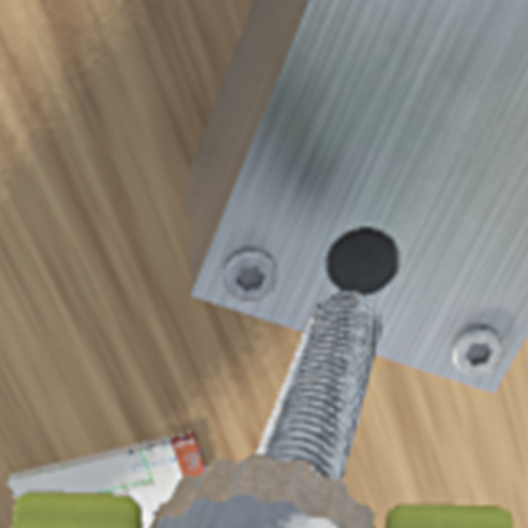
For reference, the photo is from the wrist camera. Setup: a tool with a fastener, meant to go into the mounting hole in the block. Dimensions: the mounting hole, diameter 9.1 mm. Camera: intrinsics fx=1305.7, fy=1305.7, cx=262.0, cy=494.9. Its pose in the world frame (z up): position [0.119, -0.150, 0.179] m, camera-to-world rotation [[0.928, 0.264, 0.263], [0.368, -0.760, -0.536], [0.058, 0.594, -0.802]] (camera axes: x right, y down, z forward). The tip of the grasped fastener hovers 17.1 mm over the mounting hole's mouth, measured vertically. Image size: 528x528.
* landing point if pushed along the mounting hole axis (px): x=331, y=253
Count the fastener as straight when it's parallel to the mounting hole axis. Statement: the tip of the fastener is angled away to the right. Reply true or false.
true
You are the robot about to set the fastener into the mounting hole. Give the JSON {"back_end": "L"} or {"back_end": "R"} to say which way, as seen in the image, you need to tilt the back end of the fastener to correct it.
{"back_end": "R"}
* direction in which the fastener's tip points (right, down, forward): [0.18, -0.50, 0.85]
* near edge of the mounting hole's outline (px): x=355, y=228
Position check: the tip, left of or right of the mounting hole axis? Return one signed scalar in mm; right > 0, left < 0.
-3.5
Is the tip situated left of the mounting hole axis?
yes
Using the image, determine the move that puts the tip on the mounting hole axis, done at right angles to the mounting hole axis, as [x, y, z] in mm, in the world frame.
[4.1, 0.3, 0.0]
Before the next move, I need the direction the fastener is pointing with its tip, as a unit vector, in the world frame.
[0.26, -0.01, -0.97]
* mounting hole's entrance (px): x=363, y=262
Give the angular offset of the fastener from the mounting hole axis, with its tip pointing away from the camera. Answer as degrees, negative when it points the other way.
10
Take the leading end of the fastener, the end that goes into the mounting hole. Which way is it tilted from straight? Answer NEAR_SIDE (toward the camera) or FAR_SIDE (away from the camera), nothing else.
FAR_SIDE
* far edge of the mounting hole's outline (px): x=370, y=294
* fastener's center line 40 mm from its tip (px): x=286, y=509
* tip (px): x=346, y=323
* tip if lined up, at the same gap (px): x=381, y=332
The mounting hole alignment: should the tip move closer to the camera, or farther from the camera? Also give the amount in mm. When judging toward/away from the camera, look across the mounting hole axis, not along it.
farther, 2.2 mm
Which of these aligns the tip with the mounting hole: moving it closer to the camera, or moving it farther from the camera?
farther
